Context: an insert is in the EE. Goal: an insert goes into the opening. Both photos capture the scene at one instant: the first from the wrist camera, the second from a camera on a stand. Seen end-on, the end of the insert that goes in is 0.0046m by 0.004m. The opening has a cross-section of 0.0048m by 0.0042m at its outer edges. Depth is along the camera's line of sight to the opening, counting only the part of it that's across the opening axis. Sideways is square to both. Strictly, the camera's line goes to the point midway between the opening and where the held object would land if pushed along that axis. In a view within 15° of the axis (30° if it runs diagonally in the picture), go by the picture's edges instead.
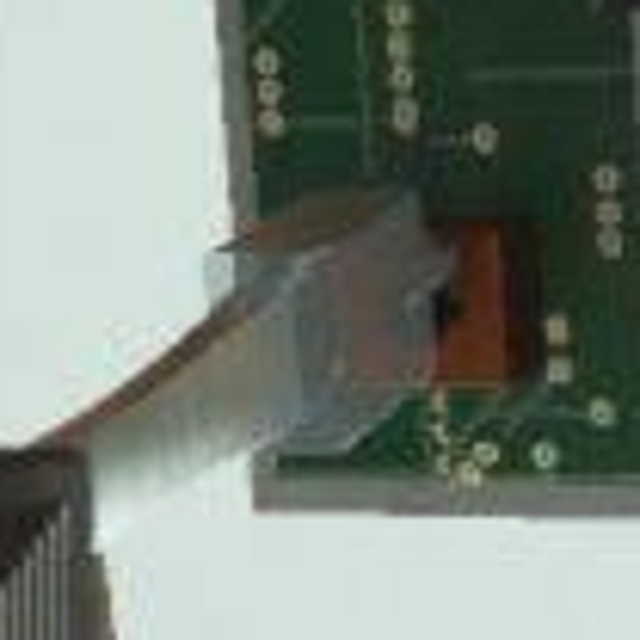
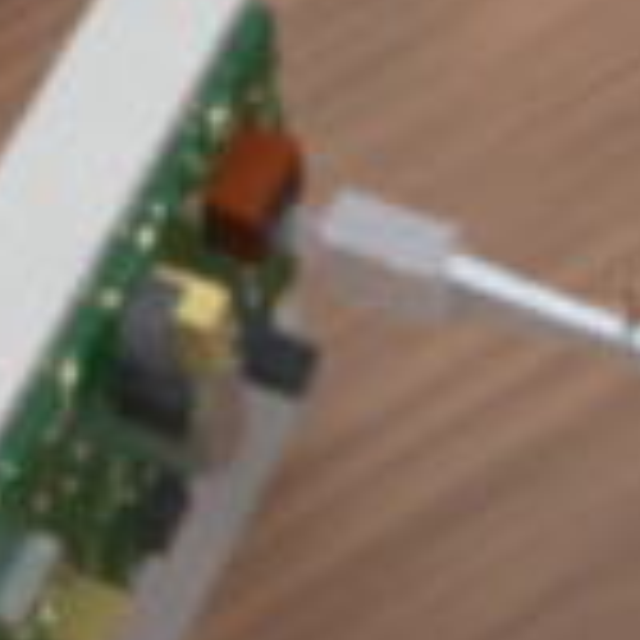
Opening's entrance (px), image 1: [415, 310]
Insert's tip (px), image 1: [410, 257]
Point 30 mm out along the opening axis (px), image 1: [104, 446]
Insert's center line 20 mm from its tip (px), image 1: [238, 377]
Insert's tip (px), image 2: [287, 223]
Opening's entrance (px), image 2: [282, 205]
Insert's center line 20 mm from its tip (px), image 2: [487, 294]
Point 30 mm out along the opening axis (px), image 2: [592, 319]
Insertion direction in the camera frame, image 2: [-0.92, -0.34, 0.19]
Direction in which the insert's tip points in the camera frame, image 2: [-0.90, -0.31, 0.29]
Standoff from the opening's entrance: 0.4 mm
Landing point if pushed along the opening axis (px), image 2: [284, 222]
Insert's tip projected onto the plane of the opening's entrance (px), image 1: [413, 256]
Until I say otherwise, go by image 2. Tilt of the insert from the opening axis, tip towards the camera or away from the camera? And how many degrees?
6° away
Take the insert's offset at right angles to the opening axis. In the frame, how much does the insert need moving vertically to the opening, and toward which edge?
1.4 mm, toward the top edge
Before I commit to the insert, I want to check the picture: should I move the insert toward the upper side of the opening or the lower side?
Move it toward the upper side in the picture.
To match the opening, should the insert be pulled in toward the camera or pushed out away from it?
Pulled in
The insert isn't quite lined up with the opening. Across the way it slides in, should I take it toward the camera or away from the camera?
toward
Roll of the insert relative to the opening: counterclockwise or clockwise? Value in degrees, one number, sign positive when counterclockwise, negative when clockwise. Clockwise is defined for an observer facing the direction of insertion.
0
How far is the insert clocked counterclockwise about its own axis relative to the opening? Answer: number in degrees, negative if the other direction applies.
0
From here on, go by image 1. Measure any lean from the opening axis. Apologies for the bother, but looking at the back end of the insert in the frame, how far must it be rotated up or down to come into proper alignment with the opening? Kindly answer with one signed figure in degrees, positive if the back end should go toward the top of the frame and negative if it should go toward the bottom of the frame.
+6°
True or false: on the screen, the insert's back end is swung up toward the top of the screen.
False
